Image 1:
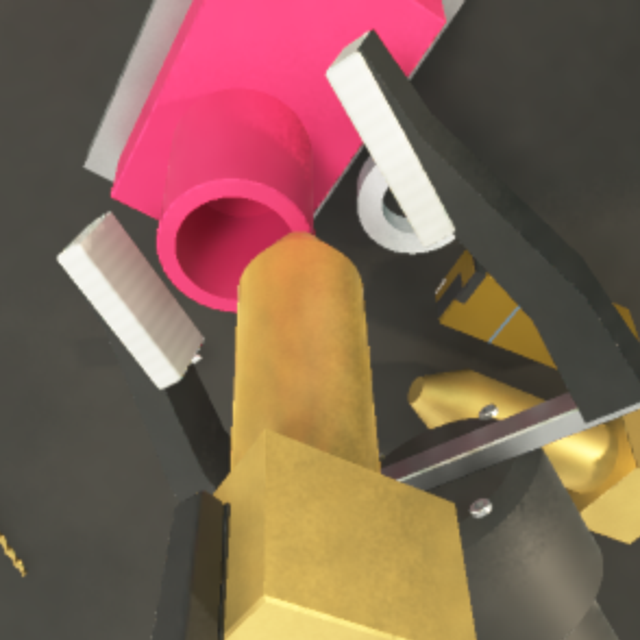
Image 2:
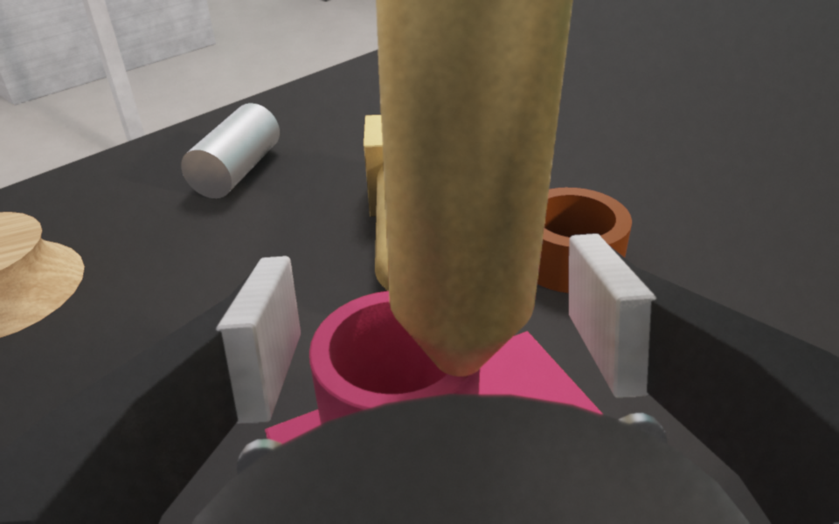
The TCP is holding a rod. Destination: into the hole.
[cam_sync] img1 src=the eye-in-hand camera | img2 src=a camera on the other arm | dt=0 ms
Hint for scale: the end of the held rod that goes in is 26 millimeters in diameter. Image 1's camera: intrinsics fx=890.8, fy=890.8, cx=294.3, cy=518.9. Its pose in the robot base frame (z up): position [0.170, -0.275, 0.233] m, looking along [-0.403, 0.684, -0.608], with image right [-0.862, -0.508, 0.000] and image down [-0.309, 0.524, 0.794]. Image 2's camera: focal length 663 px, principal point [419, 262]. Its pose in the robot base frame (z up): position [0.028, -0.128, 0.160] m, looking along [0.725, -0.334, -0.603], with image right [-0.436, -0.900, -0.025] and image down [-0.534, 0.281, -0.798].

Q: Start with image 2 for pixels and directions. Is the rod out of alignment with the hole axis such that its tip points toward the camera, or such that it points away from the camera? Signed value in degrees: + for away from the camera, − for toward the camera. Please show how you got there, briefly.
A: If it were straight, the rod would be seen about 45° from end-on
It's seen about 45° from end-on
Its tail end leans 45 - 45 = 0°
=> 0
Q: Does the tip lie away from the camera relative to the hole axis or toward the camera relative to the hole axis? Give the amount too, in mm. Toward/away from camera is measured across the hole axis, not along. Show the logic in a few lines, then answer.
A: Image 2: tip at [459, 358], hole at [395, 344]
Image 1: tip at [299, 250], hole at [235, 251]
Let g be the gap along the axis, d the offset away from image 2's camera, and s the offset to the right in image 2
s ≈ 12.6 mm
In image 2 it looks -3.6 mm out along the axis: 0.72 g + 0.69 d - 0.04 s = -3.6
In image 1 it looks -1.4 mm out along the axis: 0.59 g - 0.62 d - 0.52 s = -1.4
Solving: g = 1.9 mm, d = -6.5 mm
=> 6.5 mm toward
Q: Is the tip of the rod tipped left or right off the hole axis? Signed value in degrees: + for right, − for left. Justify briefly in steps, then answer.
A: Tip at [459, 358]
50 mm back along its center line: [468, 119]
If it were straight, that would be at [462, 120]
The difference has a component of 5.9 px right
At about 6.72 px/mm, that's 5.9 / 6.72 = 0.9 mm
Its tail end leans asin(0.9 / 50) = 1° that way, so its tip points left
=> -1
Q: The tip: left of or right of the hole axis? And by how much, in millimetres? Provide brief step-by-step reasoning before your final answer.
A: Tip at [459, 358], hole at [395, 344]
Gap along the axis ≈ 2.0 mm
Pushed straight in, it lands at [458, 365]
Its miss has a component of 63.2 px right
Scale that way ≈ 5.0 px/mm
Offset = 63.2 / 5.0 = 12.6 mm
=> 12.6 mm right
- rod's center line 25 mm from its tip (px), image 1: [301, 324]
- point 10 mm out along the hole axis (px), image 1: [233, 279]
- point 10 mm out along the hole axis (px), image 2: [392, 306]
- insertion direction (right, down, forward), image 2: [0.02, 0.80, 0.60]
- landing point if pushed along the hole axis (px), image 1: [299, 244]
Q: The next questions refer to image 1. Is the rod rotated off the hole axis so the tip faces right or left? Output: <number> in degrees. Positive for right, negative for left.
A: -1
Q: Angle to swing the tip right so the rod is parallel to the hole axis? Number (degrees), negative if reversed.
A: 1
